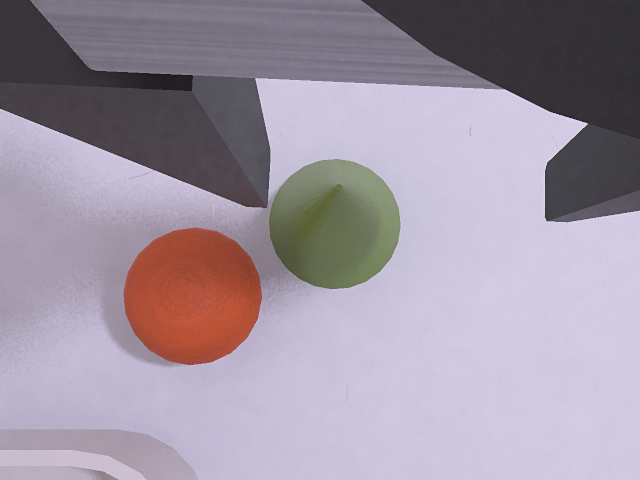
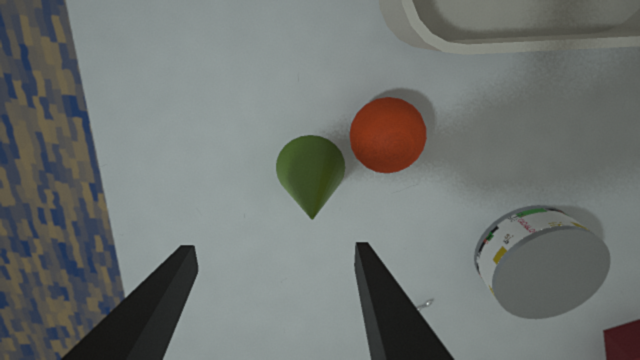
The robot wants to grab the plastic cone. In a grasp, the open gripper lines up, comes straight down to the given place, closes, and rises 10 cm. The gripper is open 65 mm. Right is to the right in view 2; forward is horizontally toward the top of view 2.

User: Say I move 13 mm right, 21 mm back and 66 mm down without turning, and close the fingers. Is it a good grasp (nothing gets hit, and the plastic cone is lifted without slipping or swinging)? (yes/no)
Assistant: no
